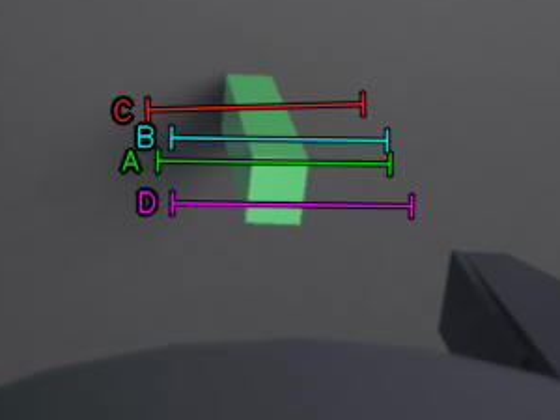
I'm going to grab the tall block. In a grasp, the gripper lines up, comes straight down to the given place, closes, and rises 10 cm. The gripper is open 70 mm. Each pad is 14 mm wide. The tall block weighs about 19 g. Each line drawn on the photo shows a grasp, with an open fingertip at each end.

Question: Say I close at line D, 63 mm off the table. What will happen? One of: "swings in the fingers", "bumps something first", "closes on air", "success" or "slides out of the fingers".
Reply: closes on air
